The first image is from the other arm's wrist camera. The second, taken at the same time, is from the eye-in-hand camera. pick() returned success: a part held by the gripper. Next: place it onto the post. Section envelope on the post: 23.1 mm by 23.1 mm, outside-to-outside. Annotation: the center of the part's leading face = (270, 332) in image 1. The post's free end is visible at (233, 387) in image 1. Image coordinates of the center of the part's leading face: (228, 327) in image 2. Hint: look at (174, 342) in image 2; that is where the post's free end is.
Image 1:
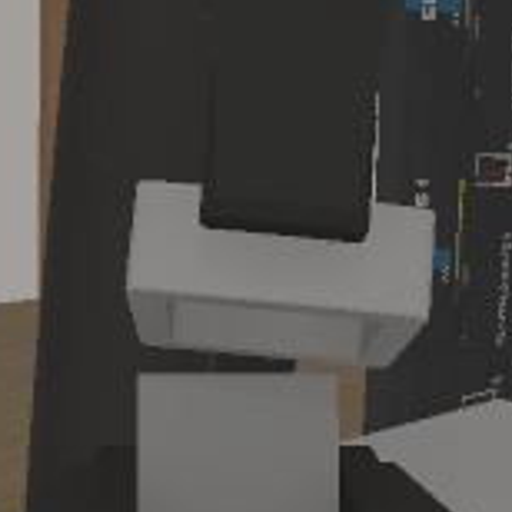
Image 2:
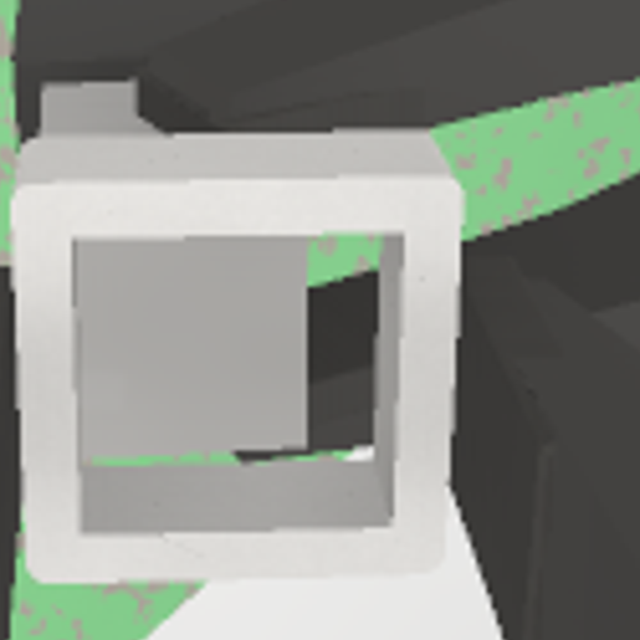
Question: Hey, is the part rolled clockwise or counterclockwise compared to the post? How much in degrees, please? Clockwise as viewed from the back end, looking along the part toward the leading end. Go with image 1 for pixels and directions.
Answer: Clockwise, 2°
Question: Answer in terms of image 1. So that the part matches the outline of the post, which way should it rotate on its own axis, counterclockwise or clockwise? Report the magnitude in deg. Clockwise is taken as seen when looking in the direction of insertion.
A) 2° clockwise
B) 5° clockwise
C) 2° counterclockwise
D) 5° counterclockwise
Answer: C
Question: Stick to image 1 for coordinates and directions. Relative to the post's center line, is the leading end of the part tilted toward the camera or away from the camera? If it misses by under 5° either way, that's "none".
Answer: none
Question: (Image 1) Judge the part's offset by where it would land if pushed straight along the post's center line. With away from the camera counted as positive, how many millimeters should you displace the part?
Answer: 4.1 mm
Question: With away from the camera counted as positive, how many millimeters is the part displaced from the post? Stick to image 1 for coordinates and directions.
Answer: -4.1 mm
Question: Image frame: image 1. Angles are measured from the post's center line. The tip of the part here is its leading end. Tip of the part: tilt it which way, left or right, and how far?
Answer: 6° to the right
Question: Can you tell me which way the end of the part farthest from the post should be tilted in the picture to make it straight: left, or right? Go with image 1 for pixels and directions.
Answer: Left
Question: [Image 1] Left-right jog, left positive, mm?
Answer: 4.7 mm
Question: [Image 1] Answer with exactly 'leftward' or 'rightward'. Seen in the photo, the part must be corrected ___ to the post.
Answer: leftward
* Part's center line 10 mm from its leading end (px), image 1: (277, 254)
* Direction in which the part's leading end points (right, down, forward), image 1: [-0.10, 0.99, -0.10]
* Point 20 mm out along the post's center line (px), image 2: (185, 464)
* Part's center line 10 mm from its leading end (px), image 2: (236, 376)
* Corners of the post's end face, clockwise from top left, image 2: (33, 228), (306, 214), (307, 447), (51, 461)
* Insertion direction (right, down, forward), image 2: [-0.02, -0.43, 0.90]
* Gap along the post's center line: 6.1 mm
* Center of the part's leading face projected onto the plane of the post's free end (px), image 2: (224, 294)
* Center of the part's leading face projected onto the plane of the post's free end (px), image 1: (271, 382)
